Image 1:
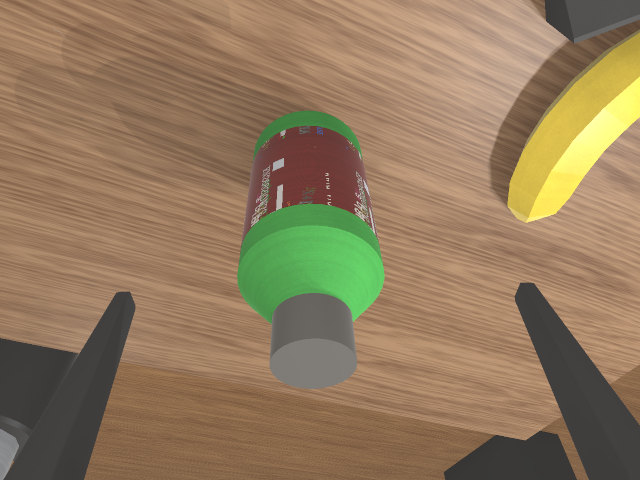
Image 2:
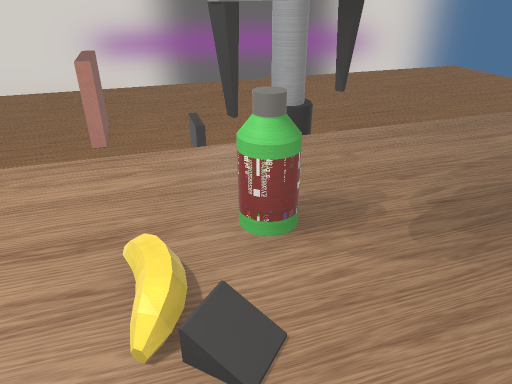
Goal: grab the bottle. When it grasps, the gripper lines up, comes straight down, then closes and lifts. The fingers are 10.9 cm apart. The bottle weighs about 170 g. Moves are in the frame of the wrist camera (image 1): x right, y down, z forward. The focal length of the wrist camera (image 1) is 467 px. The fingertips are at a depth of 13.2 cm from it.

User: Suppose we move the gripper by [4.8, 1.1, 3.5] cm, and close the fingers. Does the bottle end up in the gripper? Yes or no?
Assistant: No

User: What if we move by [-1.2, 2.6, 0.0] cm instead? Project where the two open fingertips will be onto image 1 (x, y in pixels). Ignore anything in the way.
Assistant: [88, 390] and [474, 379]

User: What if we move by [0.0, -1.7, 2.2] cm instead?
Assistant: [159, 238] and [489, 231]
